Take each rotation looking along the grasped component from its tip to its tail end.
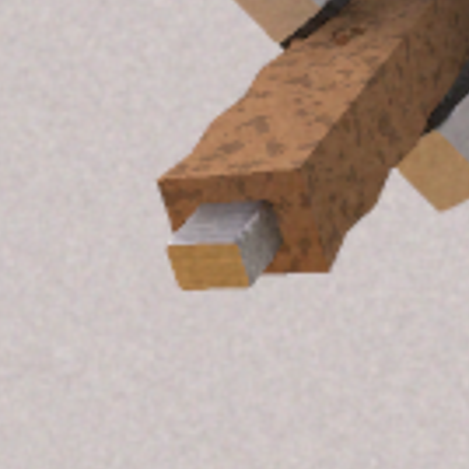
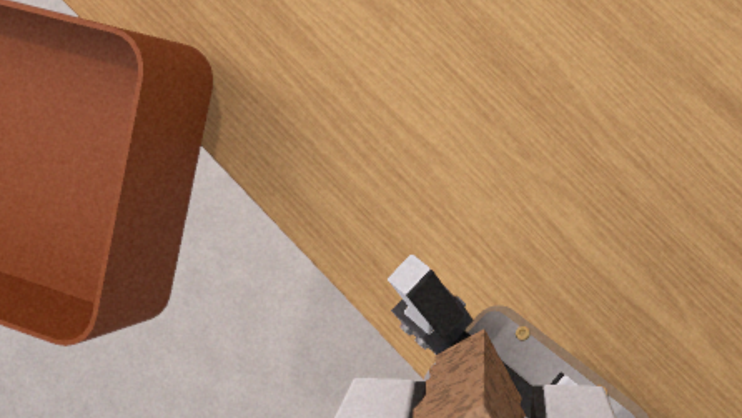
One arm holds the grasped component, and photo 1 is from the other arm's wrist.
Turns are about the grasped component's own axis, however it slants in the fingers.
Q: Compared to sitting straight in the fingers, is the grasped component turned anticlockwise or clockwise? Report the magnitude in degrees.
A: Clockwise, 31°
